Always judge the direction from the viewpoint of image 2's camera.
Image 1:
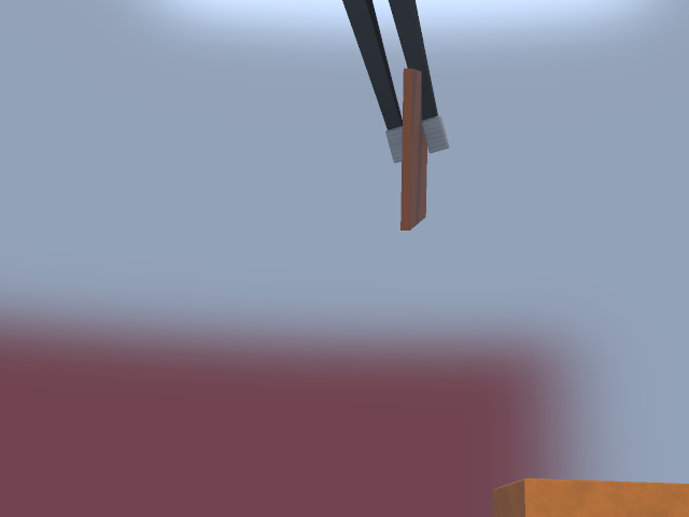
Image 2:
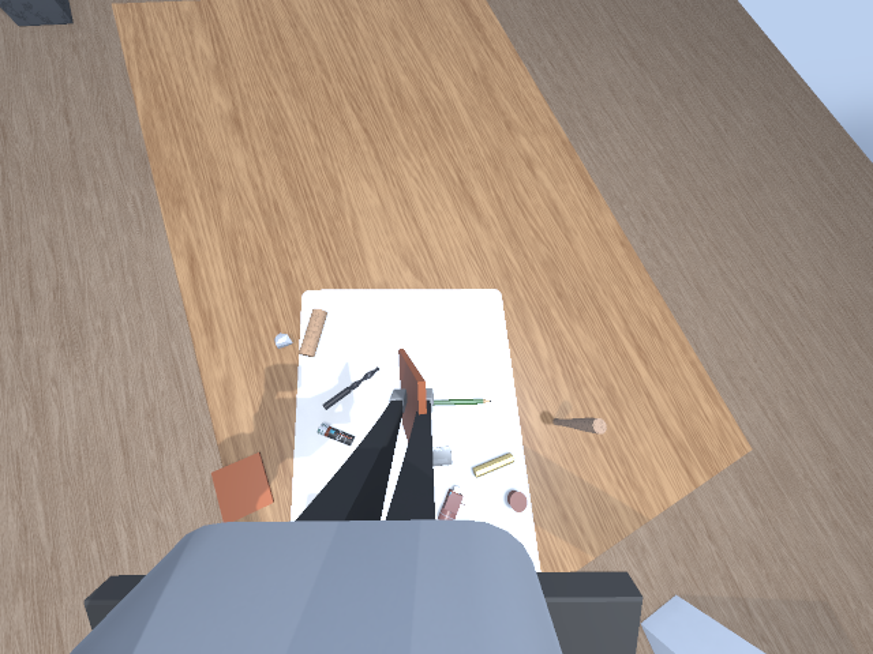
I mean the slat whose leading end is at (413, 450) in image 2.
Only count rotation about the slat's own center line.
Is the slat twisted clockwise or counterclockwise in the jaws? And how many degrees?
counterclockwise, 16 degrees
